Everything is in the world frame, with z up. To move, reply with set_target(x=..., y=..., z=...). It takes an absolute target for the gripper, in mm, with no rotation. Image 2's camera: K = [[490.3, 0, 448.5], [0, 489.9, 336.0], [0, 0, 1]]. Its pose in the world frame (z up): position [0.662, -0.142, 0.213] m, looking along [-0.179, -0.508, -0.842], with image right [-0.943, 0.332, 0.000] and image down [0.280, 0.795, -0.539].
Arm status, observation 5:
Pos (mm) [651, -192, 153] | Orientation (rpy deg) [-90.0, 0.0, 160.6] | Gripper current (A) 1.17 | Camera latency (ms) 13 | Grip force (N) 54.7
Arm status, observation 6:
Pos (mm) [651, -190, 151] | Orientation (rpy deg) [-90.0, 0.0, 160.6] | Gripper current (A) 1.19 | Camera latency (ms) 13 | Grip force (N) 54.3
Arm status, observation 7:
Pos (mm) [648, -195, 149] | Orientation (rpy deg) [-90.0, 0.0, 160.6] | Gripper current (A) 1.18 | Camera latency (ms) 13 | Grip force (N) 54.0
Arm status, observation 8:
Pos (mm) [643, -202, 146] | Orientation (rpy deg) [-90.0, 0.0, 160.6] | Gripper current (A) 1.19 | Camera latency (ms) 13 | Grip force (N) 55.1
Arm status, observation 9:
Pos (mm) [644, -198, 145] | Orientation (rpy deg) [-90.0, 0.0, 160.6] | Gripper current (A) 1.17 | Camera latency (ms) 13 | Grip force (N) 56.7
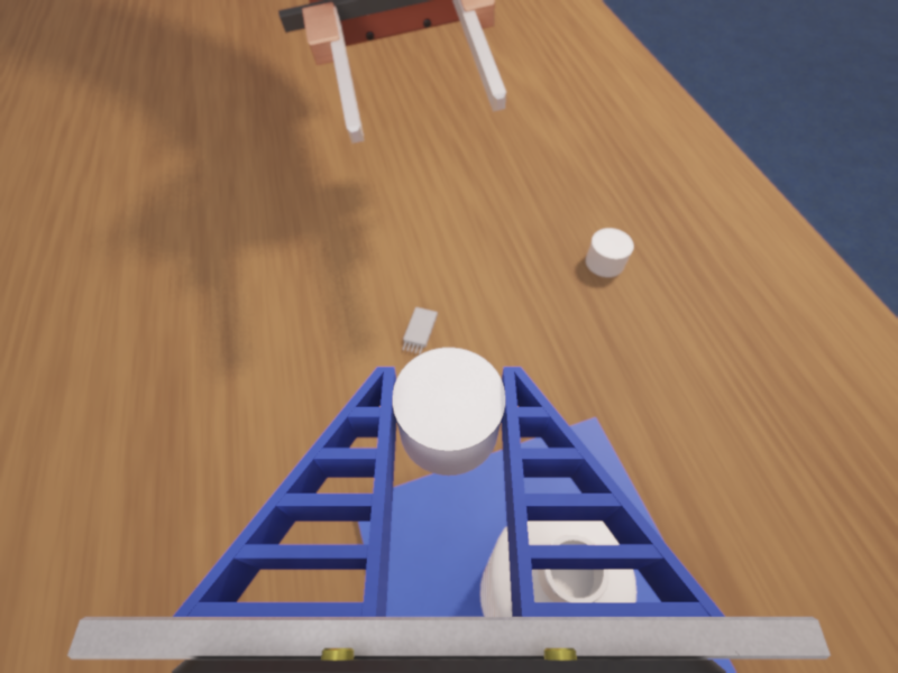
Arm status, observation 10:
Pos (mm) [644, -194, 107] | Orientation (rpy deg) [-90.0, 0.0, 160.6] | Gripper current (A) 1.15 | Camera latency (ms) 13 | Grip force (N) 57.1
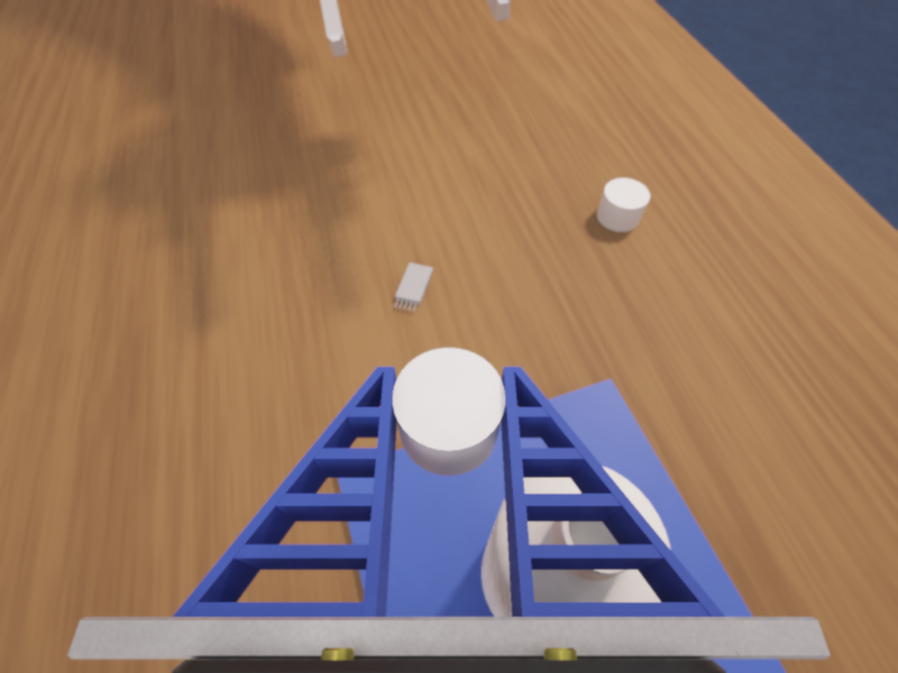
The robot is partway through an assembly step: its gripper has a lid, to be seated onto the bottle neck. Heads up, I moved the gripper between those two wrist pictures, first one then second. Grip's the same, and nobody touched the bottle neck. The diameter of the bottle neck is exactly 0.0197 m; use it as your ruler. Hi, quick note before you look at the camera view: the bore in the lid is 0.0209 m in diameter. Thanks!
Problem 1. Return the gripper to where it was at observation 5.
set_target(x=651, y=-192, z=153)
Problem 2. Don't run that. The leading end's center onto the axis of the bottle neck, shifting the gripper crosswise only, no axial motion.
set_target(x=617, y=-159, z=107)
